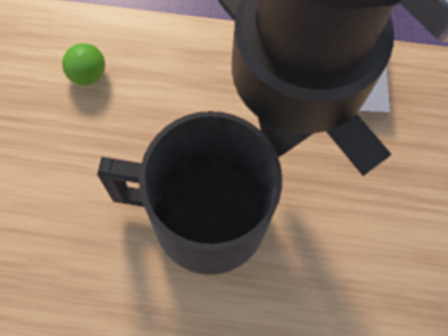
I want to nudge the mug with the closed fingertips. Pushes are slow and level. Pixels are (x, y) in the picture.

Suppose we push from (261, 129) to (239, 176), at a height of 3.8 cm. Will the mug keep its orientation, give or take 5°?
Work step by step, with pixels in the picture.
In the picture, it goes mostly down.
The center of mass is at (201, 200).
The push's line passes right of the center of mass.
Pushing down, right of the center of mass, turns it clockwise.
Answer: No
